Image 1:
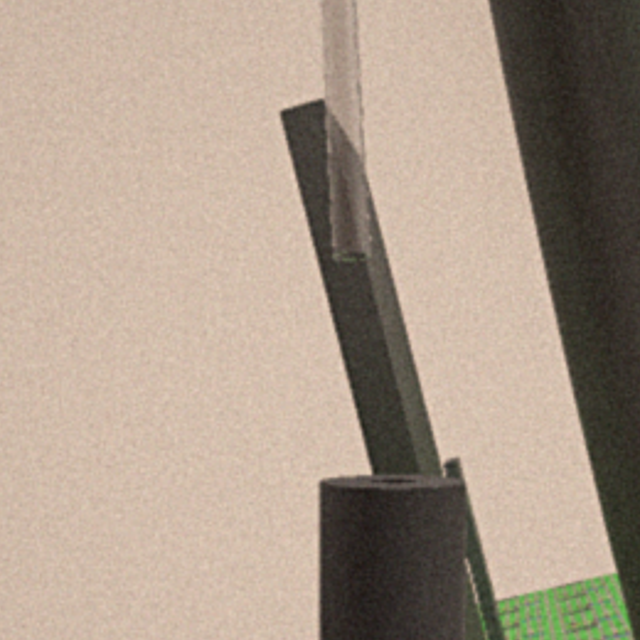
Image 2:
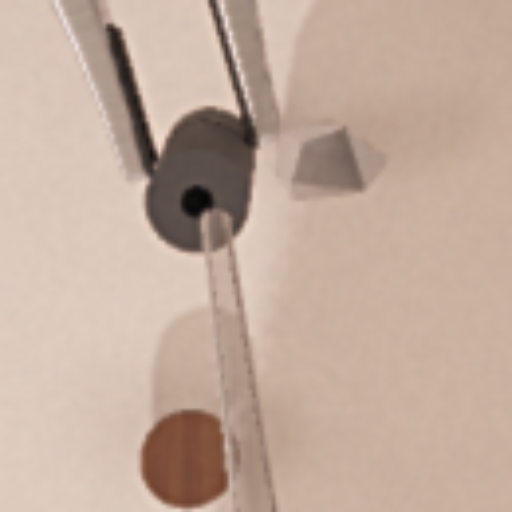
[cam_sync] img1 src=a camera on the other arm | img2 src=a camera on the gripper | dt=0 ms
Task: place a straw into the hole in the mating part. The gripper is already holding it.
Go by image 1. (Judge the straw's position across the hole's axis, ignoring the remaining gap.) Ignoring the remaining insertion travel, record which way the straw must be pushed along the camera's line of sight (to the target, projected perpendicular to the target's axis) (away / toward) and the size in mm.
Away, 1.4 mm

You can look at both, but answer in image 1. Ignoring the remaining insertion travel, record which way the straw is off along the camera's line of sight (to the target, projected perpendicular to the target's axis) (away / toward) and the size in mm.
Toward, 1.4 mm

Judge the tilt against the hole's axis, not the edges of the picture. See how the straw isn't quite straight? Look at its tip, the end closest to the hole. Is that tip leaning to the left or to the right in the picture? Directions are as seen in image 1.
Right

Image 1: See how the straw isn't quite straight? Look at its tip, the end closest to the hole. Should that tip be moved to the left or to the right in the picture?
Left

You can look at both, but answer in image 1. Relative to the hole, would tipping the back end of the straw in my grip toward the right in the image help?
Yes

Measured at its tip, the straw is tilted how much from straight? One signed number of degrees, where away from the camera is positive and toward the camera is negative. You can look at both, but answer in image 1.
-6°

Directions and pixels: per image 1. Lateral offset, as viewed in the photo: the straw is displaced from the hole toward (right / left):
Left

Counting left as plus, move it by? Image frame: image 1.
-5.6 mm

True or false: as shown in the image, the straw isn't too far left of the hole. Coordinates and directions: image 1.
False
